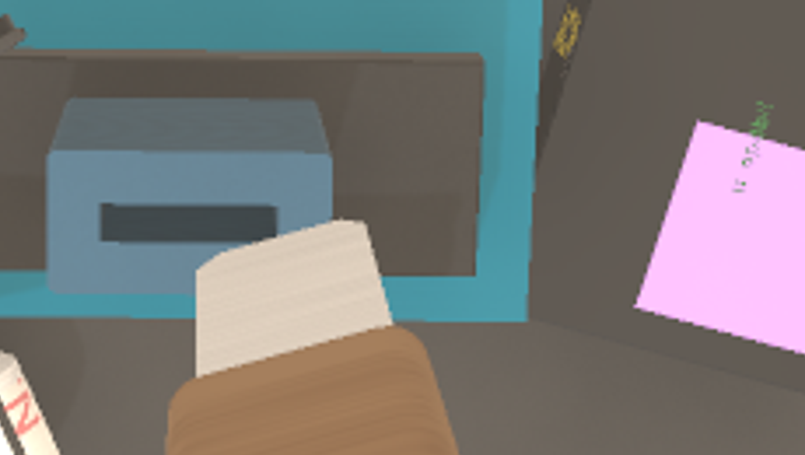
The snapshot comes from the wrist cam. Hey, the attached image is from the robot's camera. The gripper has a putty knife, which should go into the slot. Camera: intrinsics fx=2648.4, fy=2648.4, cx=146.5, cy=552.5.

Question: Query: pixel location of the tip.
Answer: (281, 241)
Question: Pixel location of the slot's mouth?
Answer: (188, 223)
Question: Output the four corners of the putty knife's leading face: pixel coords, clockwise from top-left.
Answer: (220, 253), (339, 219), (342, 229), (223, 263)
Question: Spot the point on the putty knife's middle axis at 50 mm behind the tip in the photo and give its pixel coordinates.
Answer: (296, 357)
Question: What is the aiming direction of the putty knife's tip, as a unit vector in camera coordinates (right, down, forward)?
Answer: [0.02, -0.32, 0.95]
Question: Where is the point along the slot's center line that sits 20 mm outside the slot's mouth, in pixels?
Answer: (187, 259)
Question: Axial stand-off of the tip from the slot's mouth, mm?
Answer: Unclear from nearly end-on: probably 2 to 34 mm. A side view would help.
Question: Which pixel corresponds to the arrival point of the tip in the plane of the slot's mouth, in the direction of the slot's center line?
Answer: (277, 215)
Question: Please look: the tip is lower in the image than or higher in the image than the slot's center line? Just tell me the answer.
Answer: higher
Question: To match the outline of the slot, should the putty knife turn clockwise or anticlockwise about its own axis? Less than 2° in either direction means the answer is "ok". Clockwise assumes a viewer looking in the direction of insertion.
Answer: clockwise
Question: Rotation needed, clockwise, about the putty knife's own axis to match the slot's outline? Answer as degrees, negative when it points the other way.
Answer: +17
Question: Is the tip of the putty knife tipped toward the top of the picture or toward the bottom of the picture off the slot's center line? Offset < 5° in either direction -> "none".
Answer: none
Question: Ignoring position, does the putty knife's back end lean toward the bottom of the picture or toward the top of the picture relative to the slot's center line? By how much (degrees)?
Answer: down, 1°
